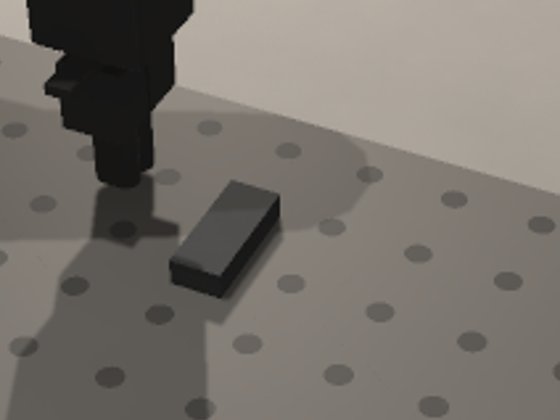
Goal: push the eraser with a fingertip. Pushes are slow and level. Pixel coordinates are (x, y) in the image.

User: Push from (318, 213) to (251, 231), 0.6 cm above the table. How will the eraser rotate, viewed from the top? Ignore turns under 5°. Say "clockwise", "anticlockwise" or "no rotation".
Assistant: anticlockwise
